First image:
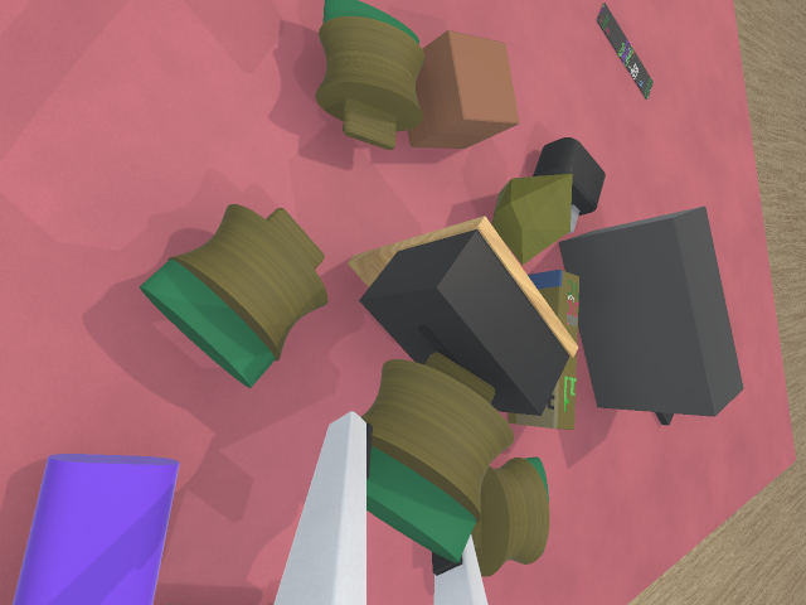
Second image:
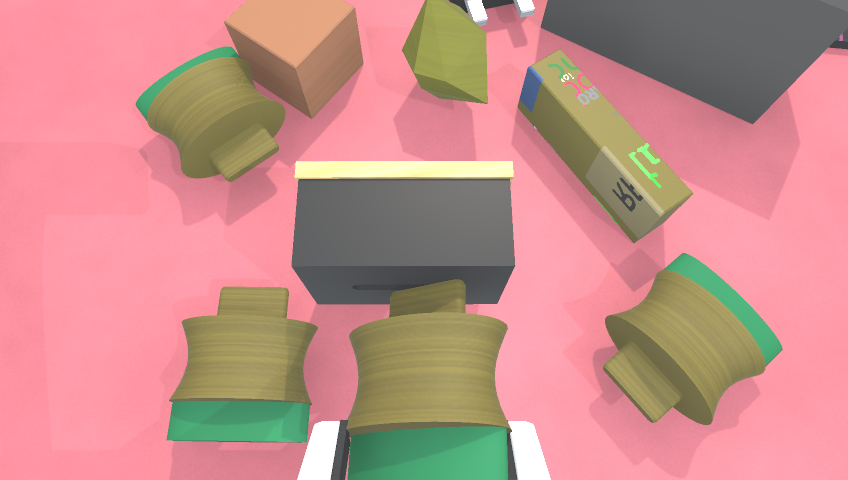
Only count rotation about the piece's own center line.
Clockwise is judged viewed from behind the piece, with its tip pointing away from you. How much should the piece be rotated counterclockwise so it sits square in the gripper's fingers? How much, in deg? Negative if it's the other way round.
-32
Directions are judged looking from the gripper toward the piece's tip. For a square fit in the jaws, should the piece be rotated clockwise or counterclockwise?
clockwise
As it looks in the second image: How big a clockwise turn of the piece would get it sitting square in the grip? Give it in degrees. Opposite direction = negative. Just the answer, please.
32
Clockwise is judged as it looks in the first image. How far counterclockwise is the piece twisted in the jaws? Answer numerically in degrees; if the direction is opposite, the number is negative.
32
